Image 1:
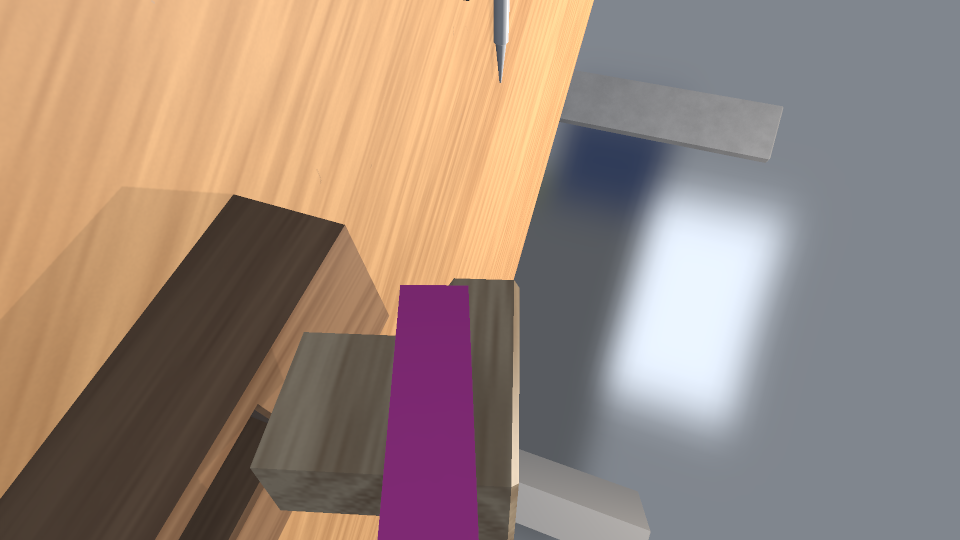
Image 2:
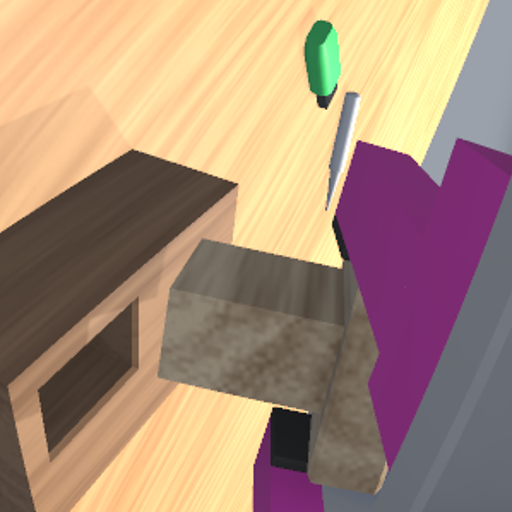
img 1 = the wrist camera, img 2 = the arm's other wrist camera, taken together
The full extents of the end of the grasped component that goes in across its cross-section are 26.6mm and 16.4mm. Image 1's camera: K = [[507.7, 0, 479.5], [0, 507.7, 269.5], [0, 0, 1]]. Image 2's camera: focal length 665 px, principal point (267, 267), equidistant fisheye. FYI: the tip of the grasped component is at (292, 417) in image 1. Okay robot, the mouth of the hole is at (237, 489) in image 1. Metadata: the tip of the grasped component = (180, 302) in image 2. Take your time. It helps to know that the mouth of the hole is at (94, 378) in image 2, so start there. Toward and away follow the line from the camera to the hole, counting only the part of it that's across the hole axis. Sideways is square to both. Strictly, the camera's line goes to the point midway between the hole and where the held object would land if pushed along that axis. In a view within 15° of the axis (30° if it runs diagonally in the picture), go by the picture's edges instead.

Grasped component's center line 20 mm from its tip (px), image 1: (401, 422)
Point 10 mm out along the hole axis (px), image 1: (281, 508)
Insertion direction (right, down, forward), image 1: [-0.94, -0.26, 0.23]
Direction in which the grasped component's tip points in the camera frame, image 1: [-1.00, -0.03, 0.05]
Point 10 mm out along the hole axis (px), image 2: (140, 401)
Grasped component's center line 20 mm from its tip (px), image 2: (290, 327)
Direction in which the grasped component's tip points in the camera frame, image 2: [-0.98, -0.21, 0.03]
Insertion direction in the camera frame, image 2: [-0.90, -0.34, 0.28]
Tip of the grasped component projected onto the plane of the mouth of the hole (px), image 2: (138, 284)
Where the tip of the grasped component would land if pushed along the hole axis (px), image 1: (250, 401)

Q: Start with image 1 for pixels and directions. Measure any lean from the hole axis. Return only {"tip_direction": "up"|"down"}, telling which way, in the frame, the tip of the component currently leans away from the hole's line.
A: {"tip_direction": "down"}

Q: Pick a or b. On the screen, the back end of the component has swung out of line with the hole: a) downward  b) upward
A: b

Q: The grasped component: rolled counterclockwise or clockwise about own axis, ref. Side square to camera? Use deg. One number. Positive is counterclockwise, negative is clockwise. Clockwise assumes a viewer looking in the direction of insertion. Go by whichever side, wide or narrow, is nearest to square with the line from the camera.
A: -29

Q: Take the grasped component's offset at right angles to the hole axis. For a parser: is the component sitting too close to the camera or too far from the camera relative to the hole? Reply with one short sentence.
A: It is too close to the camera.

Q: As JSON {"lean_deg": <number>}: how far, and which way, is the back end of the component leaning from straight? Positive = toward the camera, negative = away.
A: {"lean_deg": -3}

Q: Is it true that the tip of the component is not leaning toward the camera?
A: No

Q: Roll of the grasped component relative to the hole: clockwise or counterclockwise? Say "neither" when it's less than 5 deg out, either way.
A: Clockwise

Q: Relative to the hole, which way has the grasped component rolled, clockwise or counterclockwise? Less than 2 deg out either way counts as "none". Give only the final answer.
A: Clockwise

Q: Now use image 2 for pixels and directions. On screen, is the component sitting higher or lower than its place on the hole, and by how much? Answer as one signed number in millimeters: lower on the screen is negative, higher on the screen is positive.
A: +19 mm

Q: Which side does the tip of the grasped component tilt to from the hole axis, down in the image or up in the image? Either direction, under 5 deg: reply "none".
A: Down

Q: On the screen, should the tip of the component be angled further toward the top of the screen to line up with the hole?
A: Yes
